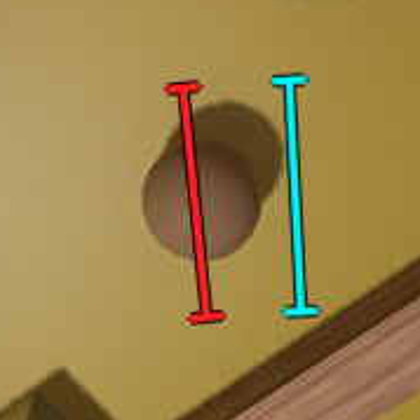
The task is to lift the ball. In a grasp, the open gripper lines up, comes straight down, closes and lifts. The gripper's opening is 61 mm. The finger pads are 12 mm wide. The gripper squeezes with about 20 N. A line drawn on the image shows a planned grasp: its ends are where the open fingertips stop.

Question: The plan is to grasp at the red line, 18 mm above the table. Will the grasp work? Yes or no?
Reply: Yes
